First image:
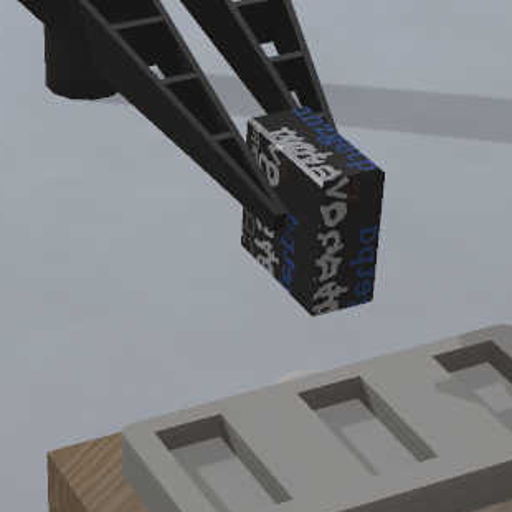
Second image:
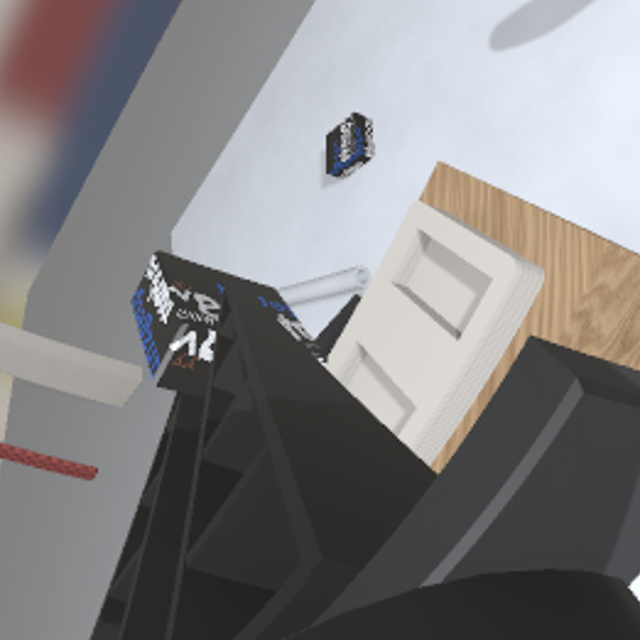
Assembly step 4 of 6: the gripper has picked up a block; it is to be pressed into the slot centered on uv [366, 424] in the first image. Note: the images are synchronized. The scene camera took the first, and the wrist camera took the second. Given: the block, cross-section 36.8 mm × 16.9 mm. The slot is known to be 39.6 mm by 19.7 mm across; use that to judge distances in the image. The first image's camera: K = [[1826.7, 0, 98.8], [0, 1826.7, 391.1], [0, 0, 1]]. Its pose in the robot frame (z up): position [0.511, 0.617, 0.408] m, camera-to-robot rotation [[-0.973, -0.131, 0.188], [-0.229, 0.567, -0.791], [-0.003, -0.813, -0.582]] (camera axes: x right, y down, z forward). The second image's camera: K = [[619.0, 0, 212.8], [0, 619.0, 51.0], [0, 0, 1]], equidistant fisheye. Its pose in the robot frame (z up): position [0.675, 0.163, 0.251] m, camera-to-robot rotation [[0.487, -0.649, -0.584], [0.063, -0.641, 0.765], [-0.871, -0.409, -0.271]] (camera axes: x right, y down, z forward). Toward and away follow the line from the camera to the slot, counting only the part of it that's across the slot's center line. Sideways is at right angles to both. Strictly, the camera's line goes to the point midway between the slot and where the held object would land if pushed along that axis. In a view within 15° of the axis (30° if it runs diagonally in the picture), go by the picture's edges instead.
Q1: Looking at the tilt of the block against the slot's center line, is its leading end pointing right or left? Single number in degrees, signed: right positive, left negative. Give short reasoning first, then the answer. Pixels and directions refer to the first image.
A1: Leading end at (305, 275)
30 mm back along its center line: (312, 169)
If it were straight, that would be at (312, 169)
The difference has a component of 0.0 px left
At about 4.17 px/mm, that's 0.0 / 4.17 = 0.0 mm
Its back end leans asin(0.0 / 30) = 0° that way
Answer: 0

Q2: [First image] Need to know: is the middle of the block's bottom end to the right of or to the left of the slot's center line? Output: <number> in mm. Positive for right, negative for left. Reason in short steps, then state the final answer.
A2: Leading end at (305, 275), slot at (366, 424)
Gap along the axis ≈ 44.1 mm
Pushed straight in, it lands at (294, 416)
Its miss has a component of 71.8 px left
Scale that way ≈ 3.82 px/mm
Offset = 71.8 / 3.82 = 18.8 mm
Answer: -18.8

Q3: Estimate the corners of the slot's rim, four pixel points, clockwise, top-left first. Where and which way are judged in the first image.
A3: (296, 393), (359, 375), (439, 456), (372, 476)

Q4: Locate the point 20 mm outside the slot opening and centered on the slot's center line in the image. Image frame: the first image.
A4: (372, 361)

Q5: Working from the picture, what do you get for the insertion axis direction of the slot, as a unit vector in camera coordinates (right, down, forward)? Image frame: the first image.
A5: [0.00, 0.81, 0.58]

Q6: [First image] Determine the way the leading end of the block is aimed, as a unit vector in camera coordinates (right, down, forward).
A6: [0.00, 0.81, 0.58]

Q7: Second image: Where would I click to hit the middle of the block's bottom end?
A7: (287, 348)

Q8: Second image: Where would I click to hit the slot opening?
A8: (369, 396)

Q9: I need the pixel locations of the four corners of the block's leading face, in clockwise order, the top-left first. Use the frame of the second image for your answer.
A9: (277, 293), (328, 361), (297, 411), (253, 336)

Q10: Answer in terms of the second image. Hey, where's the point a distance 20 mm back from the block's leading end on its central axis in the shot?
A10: (218, 330)

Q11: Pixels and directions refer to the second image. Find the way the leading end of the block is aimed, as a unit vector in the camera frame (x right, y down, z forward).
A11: [0.87, 0.41, 0.27]

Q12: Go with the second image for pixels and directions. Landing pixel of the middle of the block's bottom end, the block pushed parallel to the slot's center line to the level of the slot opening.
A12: (411, 374)
